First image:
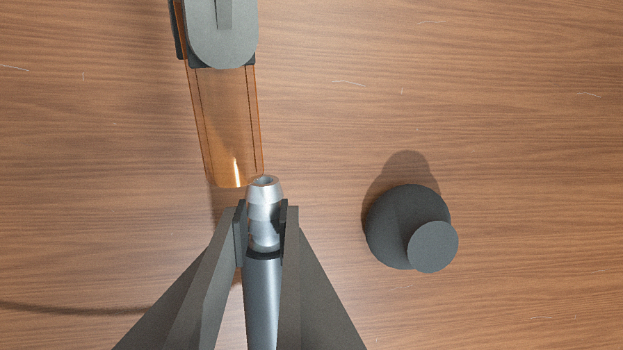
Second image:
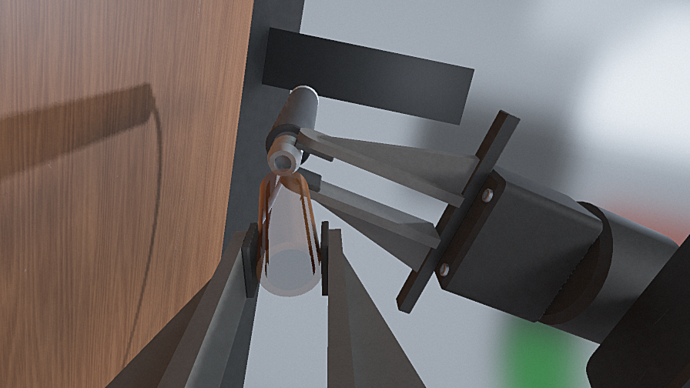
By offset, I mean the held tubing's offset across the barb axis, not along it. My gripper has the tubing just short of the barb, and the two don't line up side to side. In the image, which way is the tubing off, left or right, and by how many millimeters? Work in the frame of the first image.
Left, 8.2 mm

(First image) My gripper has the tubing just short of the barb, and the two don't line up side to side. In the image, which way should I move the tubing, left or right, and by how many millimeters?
Right, 8.2 mm

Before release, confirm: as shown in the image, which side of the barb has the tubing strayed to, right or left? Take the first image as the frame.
Left

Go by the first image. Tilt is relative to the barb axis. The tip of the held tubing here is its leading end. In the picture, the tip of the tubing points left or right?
right

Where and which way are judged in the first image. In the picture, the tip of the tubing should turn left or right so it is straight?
left

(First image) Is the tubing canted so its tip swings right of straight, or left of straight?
Right

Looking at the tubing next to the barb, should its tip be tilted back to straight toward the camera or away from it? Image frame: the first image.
Its tip should be tilted back toward the camera.

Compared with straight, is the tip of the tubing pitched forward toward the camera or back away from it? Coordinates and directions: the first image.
The tip is pitched back away from the camera.

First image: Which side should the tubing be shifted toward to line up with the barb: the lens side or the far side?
the far side

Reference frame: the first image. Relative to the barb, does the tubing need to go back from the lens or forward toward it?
Back from the lens, 2.6 mm.

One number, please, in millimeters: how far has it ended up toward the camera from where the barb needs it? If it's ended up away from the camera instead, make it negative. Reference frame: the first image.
+2.6 mm
